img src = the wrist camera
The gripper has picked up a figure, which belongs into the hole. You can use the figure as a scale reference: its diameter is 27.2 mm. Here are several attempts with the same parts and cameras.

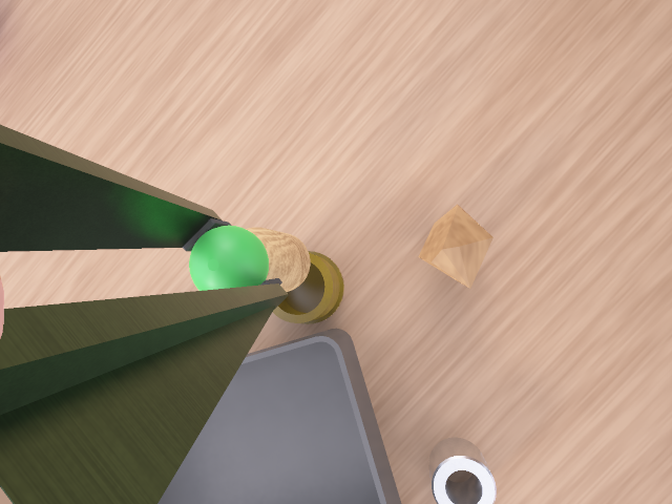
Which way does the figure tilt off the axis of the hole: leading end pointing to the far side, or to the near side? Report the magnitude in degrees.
far side, 2°
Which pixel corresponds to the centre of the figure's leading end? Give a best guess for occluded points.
x=281, y=262
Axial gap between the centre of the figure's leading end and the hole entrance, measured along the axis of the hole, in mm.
Can't tell exactly from nearly end-on: probably 8 to 30 mm. A side view would settle it.

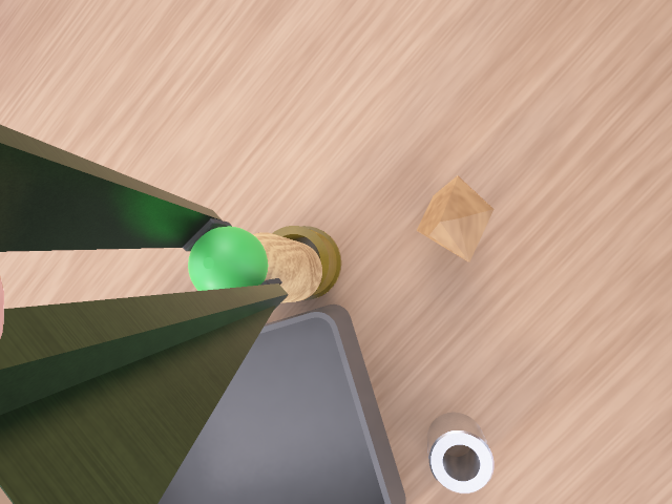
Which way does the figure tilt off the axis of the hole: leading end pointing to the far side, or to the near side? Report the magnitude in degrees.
near side, 4°
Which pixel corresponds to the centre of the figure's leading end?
x=293, y=271
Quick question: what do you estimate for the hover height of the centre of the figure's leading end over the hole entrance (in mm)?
10.4 mm

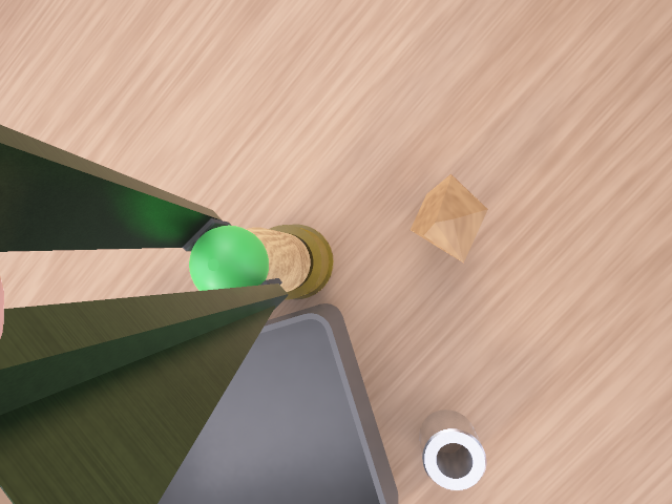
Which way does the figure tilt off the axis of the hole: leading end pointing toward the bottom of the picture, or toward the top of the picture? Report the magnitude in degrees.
0°
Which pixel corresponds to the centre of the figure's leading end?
x=281, y=262
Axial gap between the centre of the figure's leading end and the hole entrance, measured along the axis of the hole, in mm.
Can't tell exactly from nearly end-on: probably 0 to 20 mm. A side view would settle it.

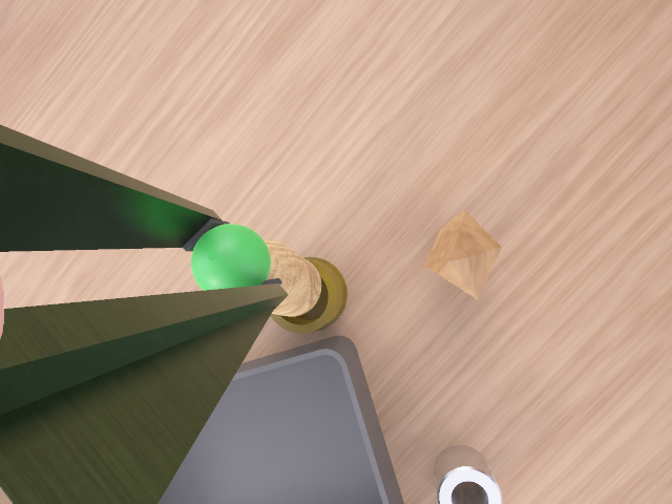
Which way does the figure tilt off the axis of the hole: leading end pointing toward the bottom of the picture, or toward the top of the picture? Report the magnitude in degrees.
down, 9°
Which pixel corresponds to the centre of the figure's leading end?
x=292, y=286
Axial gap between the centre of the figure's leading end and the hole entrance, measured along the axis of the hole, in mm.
Can't tell exactly from nearly end-on: probably 4 to 25 mm. A side view would settle it.

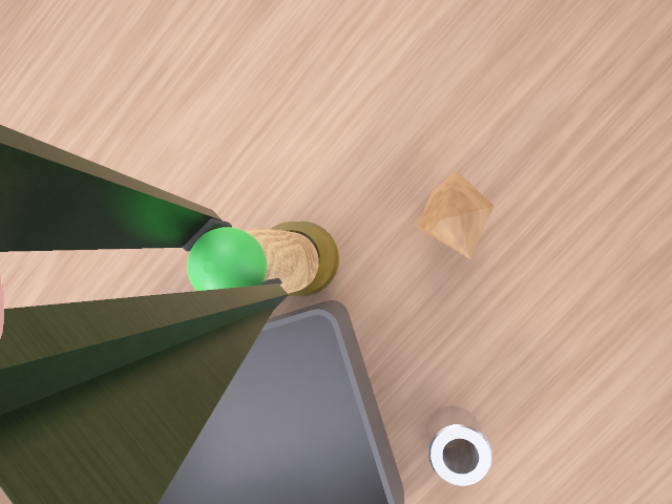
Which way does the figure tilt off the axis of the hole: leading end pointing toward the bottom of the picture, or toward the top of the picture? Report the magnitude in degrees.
up, 1°
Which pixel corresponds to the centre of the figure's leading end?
x=290, y=262
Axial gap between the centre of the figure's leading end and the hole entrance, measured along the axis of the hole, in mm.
Can't tell exactly from nearly end-on: probably 1 to 22 mm. A side view would settle it.

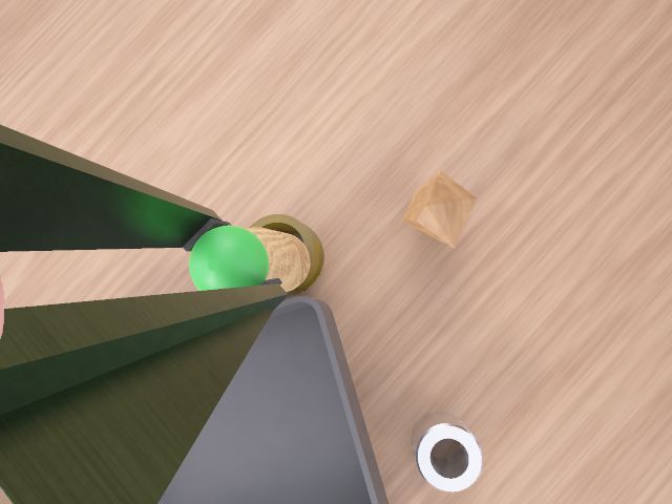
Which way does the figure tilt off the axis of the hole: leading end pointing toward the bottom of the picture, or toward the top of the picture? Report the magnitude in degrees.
up, 8°
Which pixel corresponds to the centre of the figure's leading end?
x=281, y=262
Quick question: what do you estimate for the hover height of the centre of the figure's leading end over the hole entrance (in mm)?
3.9 mm

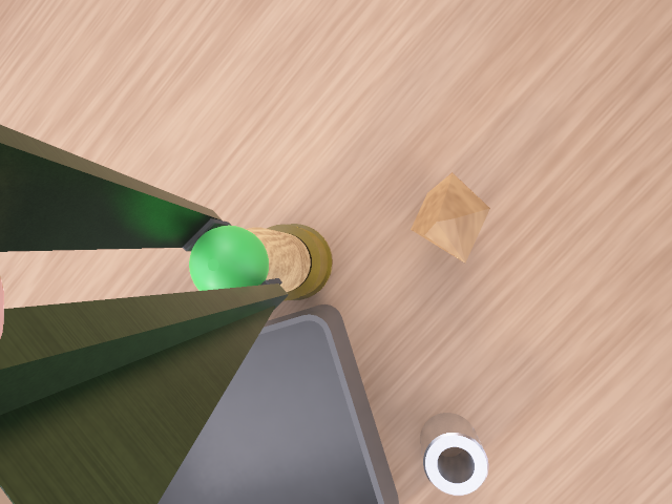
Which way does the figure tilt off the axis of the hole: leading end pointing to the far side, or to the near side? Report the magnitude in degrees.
0°
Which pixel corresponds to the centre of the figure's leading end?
x=281, y=262
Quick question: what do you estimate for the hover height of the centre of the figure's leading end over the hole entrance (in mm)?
2.5 mm
